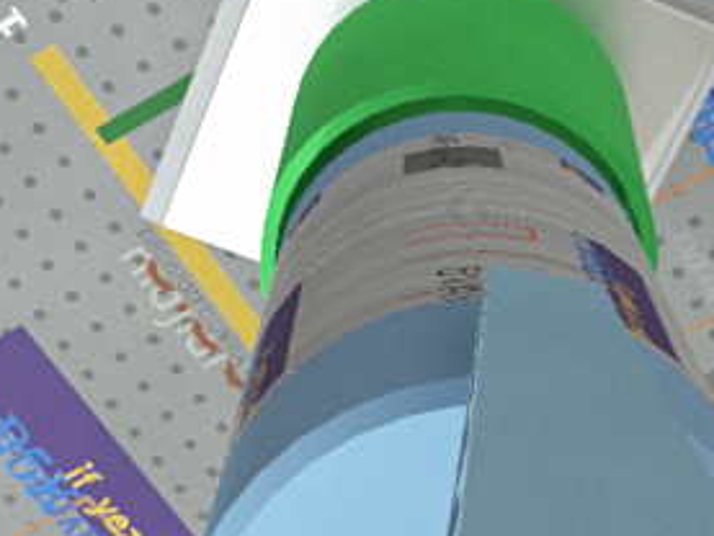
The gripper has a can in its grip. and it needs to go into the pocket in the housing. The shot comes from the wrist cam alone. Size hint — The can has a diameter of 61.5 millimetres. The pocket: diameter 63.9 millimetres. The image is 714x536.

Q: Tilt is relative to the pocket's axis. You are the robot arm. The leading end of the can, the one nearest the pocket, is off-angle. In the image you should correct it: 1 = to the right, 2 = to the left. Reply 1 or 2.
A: 1
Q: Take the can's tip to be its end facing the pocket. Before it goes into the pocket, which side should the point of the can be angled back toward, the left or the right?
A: It should be angled back toward the right.
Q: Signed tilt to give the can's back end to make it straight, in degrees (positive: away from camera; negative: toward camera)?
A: +10.9°
